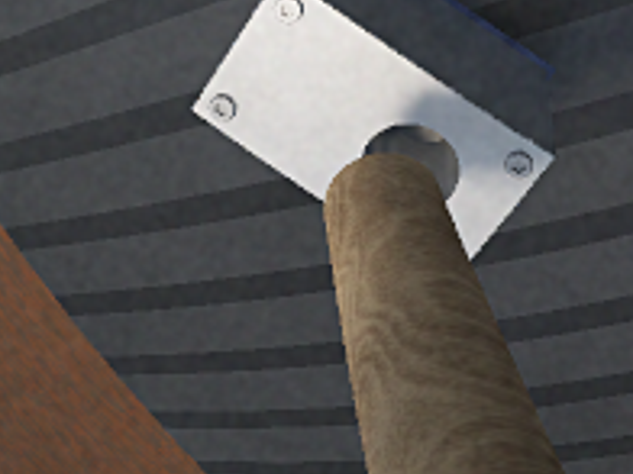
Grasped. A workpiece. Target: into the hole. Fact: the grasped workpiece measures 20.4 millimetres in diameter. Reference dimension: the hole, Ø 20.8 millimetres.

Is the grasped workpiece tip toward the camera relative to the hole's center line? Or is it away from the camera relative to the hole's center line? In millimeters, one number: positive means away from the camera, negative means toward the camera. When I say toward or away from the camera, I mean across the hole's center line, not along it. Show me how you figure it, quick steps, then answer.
Tip at (383, 205), hole at (409, 169)
Gap along the axis ≈ 31.8 mm
Pushed straight in, it lands at (404, 136)
Its miss has a component of 30.5 px toward the camera
Scale that way ≈ 4.37 px/mm
Offset = 30.5 / 4.37 = 7.0 mm
Final answer: -7.0
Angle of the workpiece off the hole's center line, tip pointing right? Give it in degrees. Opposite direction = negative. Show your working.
Tip at (383, 205)
50 mm back along its center line: (436, 389)
If it were straight, that would be at (329, 381)
The difference has a component of 105.6 px right
At about 8.2 px/mm, that's 105.6 / 8.2 = 12.9 mm
Its tail end leans asin(12.9 / 50) = 15° that way, so its tip points left
Final answer: -15
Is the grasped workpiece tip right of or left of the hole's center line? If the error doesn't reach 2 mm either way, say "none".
left
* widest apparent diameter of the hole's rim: 101 px
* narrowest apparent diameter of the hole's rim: 88 px
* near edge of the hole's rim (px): (422, 125)
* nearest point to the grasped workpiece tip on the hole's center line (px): (390, 243)
